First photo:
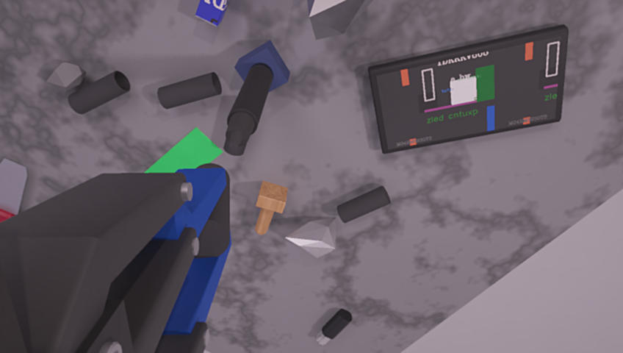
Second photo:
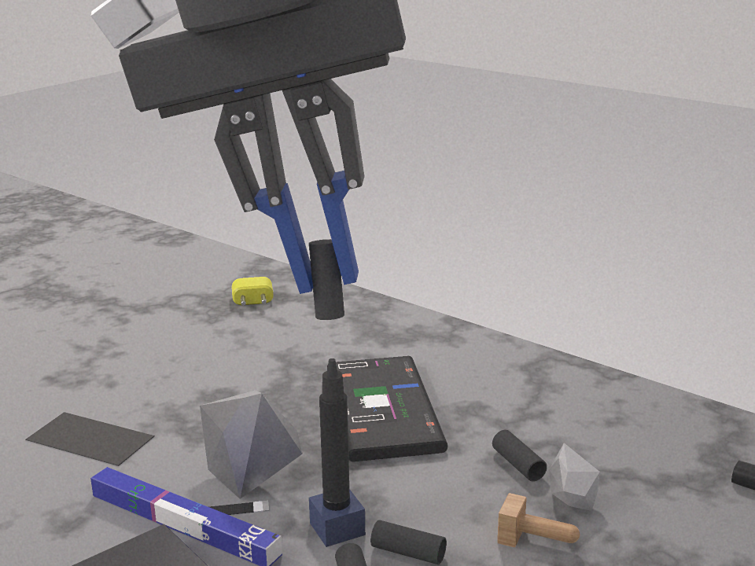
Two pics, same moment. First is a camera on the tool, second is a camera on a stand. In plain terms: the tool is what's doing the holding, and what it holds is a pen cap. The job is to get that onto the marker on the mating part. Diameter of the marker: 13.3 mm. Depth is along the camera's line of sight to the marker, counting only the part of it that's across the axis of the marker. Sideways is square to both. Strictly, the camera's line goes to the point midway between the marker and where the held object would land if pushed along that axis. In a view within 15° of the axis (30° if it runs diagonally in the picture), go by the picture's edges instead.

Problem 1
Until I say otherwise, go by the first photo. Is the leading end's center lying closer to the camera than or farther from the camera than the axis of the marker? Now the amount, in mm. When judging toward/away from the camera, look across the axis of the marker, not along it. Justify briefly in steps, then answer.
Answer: The first photo: leading end at [210, 180], marker at [233, 145]
The second photo: leading end at [330, 316], marker at [331, 359]
Let g be the gap along the axis, d the offset away from the first photo's camera, and s the offset to the right in the first photo
s ≈ -3.8 mm
In the first photo it looks 17.5 mm out along the axis: 0.52 g + 0.86 d + 0.01 s = 17.5
In the second photo it looks 24.8 mm out along the axis: 0.88 g - 0.25 d + 0.39 s = 24.8
Solving: g = 30.4 mm, d = 2.0 mm
Answer: 2.0 mm farther
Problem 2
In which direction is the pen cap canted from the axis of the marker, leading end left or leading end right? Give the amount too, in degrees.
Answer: 8° left
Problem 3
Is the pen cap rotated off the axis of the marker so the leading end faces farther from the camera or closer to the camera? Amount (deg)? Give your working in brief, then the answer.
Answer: Leading end at [210, 180]
30 mm back along its center line: [206, 218]
If it were straight, that would be at [191, 224]
The difference has a component of 9.8 px closer to the camera
At about 2.04 px/mm, that's 9.8 / 2.04 = 4.8 mm
Its tail end leans asin(4.8 / 30) = 9° that way, so its leading end points farther from the camera
Answer: 9° farther
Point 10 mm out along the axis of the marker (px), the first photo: [229, 155]
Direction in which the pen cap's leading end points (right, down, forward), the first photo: [-0.17, -0.46, 0.87]
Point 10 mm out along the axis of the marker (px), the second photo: [331, 344]
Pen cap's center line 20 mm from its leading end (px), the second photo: [327, 282]
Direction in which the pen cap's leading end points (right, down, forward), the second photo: [0.08, 0.98, 0.20]
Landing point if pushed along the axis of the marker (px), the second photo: [331, 363]
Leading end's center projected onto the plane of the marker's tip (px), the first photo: [224, 146]
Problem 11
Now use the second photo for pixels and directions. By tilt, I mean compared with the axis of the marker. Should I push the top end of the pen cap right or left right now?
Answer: Right
